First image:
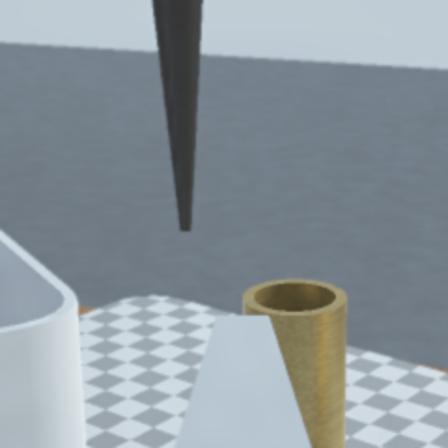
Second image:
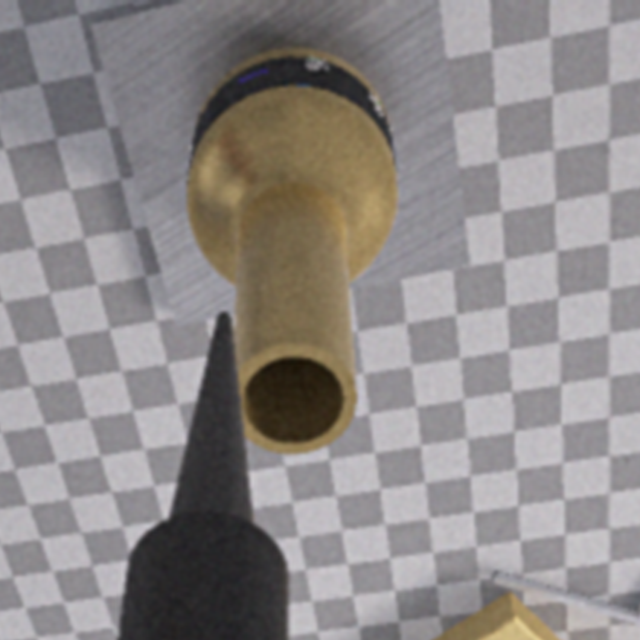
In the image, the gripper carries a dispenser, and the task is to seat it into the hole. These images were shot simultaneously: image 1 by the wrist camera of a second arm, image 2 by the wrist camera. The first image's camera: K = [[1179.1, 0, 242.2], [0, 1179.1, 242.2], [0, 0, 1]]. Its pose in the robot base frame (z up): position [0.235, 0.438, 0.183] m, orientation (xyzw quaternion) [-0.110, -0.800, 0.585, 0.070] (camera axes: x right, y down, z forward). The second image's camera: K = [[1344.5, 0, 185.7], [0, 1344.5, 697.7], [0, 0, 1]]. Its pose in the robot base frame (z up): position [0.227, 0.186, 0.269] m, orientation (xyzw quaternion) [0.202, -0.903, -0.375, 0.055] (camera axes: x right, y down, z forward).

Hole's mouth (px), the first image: (294, 296)
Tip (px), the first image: (185, 230)
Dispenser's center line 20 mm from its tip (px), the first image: (181, 108)
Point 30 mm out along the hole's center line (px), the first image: (293, 110)
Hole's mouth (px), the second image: (293, 401)
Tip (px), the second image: (224, 318)
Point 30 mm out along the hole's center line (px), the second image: (294, 544)
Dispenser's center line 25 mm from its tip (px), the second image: (216, 439)
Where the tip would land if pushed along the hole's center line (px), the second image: (226, 281)
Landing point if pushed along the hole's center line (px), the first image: (187, 283)
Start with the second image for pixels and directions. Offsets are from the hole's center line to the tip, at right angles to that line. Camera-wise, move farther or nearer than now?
Farther
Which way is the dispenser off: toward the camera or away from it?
Toward the camera, 16.6 mm.
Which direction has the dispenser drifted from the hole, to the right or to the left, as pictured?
It has drifted to the left.
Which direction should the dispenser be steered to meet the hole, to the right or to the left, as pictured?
It should be steered to the right.
